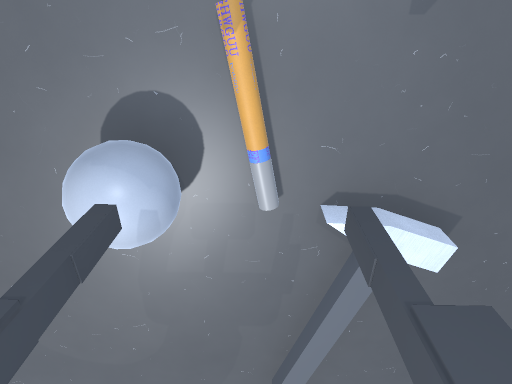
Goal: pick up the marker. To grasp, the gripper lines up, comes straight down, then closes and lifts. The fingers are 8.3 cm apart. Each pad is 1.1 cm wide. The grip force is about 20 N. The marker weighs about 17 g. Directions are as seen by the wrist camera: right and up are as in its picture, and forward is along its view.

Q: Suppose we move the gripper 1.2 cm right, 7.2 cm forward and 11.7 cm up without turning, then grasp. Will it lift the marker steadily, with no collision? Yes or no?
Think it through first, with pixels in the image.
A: Open fingertips: (192, 13) and (329, 13)
Their height above the table: 0.4 cm
Way in: clear.
The fingers overlap it by 1.2 cm from their tips.
Width at the pads: 1.5 cm
Once gripped, the pads press on it head-on.
Weight: about 17 g
Center of mass: (252, 119), 6.5 cm horizontally from the middle of where it's gripped
The pads can hold that.
Answer: Yes

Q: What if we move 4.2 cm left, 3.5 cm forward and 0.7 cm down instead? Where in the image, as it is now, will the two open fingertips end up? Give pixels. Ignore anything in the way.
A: (66, 224) and (237, 225)

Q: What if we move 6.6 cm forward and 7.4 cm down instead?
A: (170, 333) and (312, 335)
